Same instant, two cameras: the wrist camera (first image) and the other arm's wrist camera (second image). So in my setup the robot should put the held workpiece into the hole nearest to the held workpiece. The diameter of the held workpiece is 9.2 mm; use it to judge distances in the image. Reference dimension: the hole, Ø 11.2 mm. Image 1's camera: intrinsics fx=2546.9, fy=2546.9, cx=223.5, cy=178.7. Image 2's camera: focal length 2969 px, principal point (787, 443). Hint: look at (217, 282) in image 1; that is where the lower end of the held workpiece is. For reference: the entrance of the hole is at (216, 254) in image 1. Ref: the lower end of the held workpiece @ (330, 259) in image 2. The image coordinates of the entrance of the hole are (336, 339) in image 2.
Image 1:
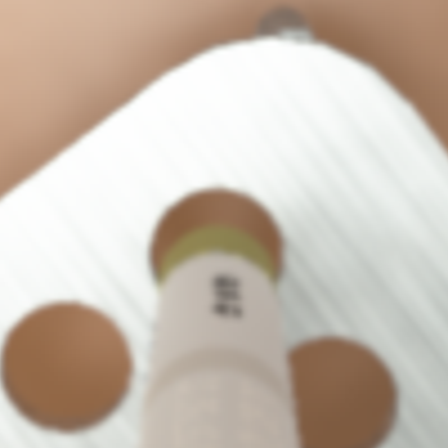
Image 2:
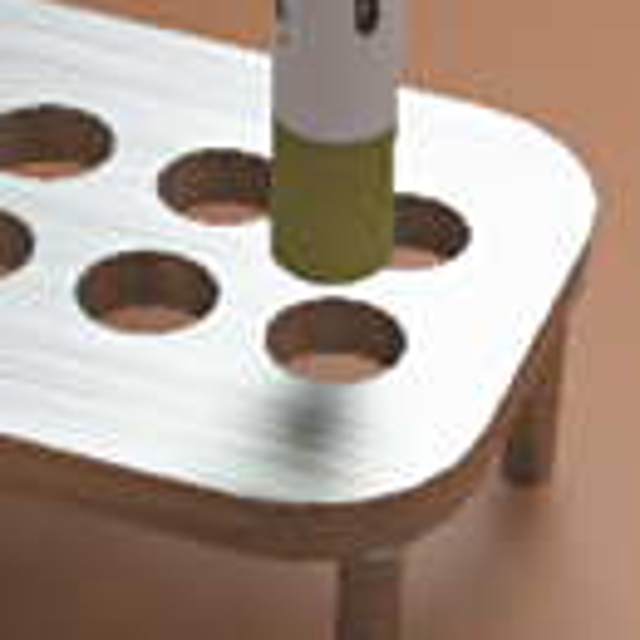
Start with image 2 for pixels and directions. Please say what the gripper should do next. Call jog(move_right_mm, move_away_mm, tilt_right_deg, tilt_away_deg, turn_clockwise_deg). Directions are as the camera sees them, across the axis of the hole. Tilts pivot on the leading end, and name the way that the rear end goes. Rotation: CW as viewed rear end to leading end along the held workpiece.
jog(0.6, -0.9, 0, 0, 0)
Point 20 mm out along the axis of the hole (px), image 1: (216, 299)
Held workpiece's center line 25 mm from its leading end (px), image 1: (217, 346)
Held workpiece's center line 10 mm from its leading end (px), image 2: (333, 150)
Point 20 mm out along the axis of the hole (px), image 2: (343, 123)
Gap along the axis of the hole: 7 mm
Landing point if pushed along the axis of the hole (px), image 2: (327, 332)
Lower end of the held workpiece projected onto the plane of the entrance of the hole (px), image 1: (217, 267)
